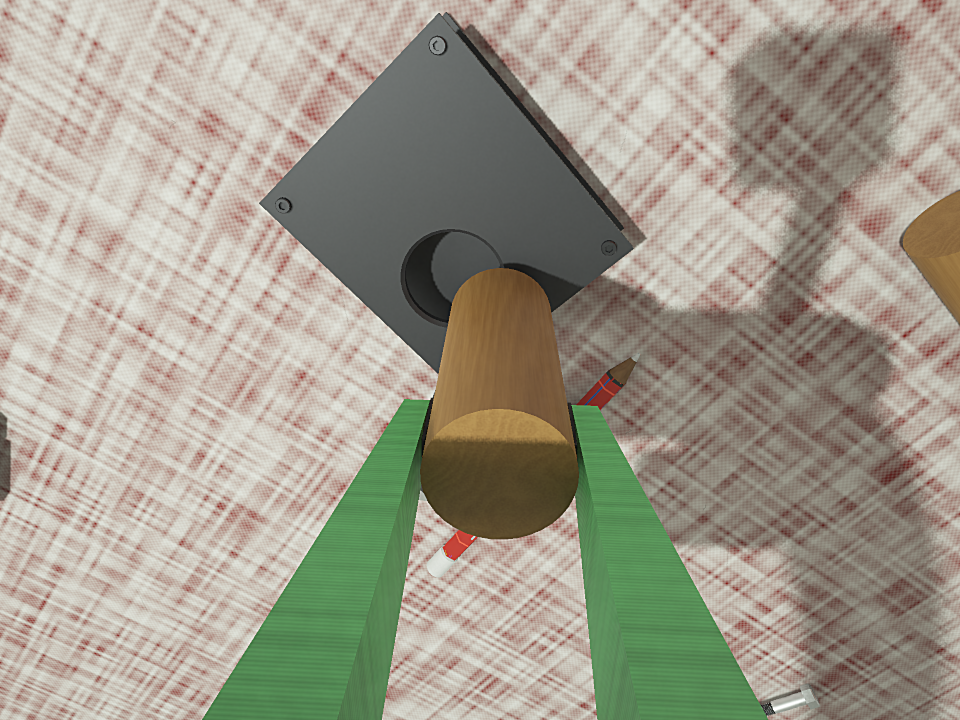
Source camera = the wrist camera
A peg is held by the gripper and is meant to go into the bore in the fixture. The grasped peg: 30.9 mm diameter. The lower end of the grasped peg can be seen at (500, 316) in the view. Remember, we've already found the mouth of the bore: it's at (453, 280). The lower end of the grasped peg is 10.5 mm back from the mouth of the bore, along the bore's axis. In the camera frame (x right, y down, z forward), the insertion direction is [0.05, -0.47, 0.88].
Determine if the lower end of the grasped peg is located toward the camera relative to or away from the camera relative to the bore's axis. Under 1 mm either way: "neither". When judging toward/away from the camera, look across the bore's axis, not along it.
away
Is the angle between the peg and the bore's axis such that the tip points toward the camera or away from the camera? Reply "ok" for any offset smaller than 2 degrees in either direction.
away
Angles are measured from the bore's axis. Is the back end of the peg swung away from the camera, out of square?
No
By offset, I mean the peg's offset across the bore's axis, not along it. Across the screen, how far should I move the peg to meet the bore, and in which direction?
16 mm to the left
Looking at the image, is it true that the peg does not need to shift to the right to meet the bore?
Yes
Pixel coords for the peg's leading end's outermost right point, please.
(550, 322)
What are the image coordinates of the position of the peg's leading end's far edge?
(493, 360)
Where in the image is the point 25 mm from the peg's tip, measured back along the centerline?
(500, 350)
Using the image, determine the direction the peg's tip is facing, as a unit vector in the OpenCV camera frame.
[0.03, -0.43, 0.90]
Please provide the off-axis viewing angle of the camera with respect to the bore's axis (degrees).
22.1 degrees
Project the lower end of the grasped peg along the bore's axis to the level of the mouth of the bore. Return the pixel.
(501, 302)
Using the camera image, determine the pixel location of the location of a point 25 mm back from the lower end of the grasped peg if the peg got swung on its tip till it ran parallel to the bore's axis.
(498, 353)
